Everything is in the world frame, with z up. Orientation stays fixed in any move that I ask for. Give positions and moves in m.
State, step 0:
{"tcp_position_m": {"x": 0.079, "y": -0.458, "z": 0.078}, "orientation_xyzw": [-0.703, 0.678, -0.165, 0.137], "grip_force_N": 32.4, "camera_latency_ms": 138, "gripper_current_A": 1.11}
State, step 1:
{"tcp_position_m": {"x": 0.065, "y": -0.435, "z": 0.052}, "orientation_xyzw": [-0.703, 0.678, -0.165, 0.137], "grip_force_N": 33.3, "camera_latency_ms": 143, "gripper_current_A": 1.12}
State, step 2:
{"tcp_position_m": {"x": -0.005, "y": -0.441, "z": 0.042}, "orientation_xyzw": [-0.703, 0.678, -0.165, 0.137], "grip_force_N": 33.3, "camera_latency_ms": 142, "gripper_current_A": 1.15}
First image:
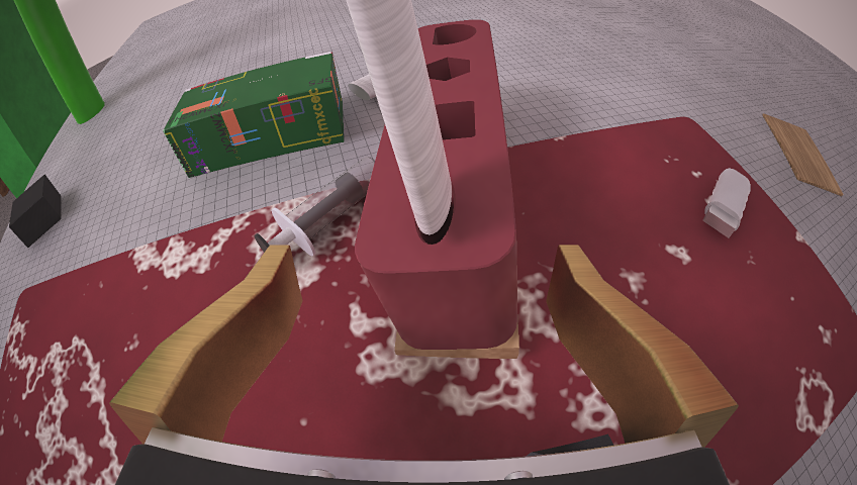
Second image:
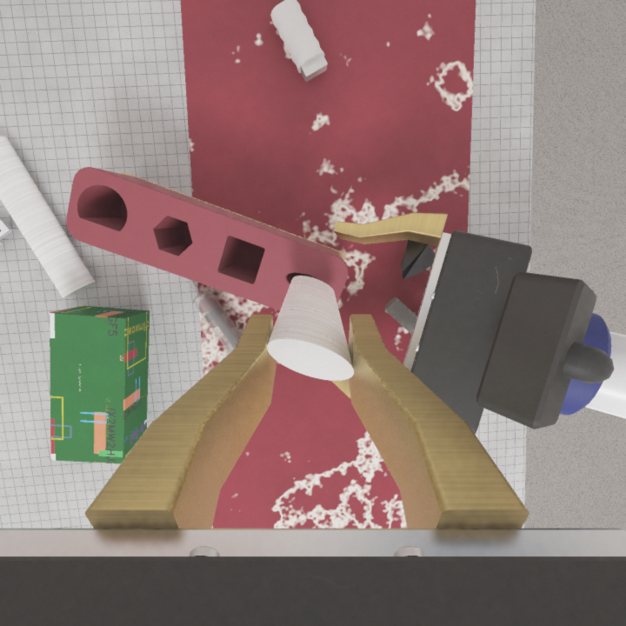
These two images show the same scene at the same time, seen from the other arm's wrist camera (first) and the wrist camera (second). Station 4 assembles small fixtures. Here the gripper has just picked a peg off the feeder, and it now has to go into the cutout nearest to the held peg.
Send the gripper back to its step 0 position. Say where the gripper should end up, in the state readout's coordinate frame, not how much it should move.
{"x": 0.079, "y": -0.458, "z": 0.078}
